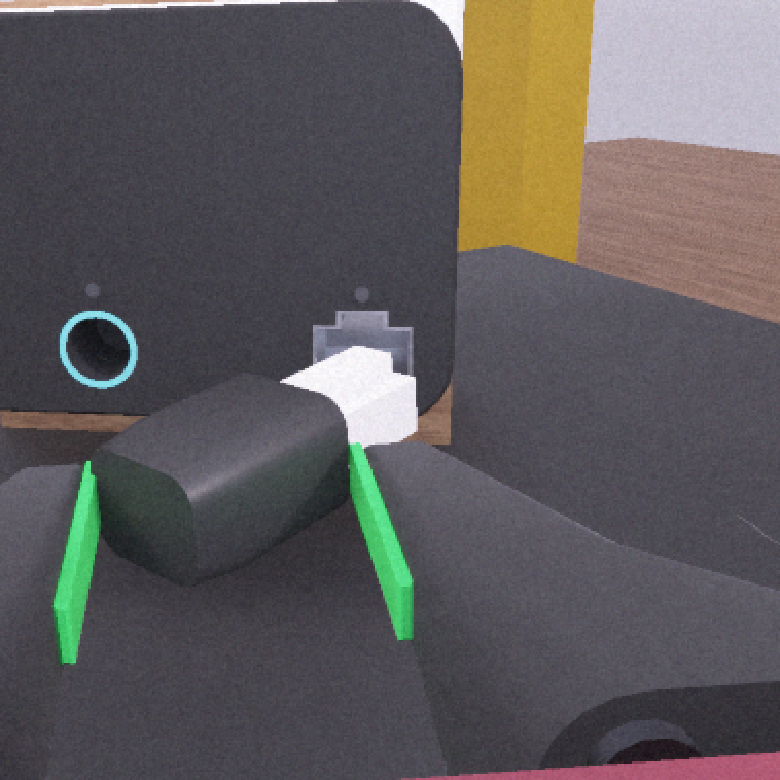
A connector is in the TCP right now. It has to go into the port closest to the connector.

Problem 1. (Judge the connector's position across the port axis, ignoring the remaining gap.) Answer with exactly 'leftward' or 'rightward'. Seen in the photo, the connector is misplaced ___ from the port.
rightward

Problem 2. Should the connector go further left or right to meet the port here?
left

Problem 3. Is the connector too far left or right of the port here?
right

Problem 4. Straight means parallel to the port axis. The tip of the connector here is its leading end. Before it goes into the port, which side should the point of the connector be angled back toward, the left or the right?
It should be angled back toward the left.

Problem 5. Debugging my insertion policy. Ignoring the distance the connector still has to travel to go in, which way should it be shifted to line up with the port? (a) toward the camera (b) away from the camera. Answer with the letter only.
b

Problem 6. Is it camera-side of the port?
Yes.

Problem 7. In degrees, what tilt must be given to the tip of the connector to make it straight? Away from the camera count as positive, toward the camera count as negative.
+9°

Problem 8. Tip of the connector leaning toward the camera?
Yes

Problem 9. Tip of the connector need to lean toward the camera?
No
